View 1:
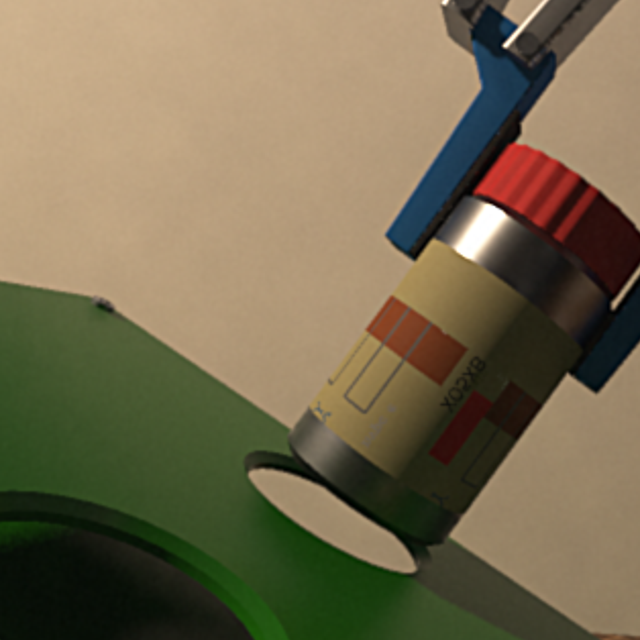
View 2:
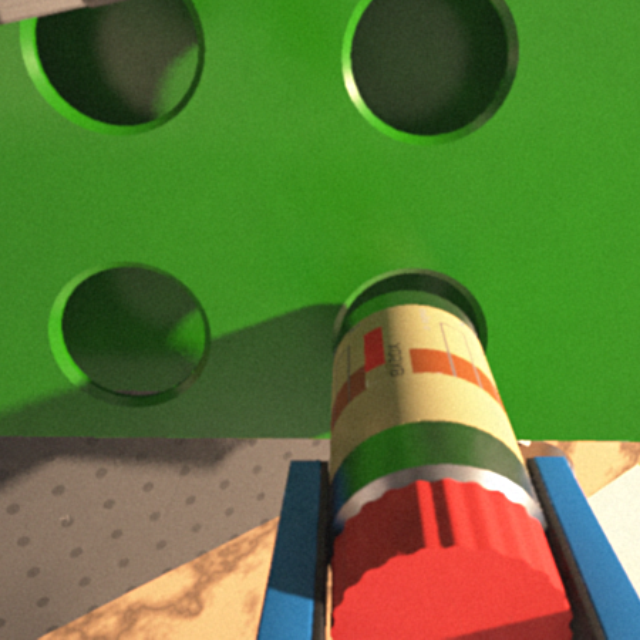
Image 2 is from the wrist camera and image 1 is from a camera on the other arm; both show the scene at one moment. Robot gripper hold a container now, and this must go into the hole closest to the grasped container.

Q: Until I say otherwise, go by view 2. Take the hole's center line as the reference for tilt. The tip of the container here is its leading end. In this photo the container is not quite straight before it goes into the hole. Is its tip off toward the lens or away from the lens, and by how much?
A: Toward the lens, 5°
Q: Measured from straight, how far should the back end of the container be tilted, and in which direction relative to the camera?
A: 5°, toward the camera
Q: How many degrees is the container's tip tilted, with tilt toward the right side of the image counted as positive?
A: 4°
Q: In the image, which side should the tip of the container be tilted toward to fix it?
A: Left
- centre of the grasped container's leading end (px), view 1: x=361, y=496
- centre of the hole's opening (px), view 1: x=341, y=509
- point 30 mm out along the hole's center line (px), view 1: x=421, y=385
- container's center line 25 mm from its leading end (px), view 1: x=435, y=396
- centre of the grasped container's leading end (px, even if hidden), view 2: x=405, y=350
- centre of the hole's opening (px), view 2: x=410, y=341
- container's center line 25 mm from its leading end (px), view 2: x=415, y=413
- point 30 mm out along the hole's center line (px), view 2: x=429, y=404
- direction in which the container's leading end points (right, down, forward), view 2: [0.01, -0.35, 0.94]
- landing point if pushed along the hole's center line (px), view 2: x=402, y=342
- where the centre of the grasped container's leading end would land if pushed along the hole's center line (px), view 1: x=349, y=515
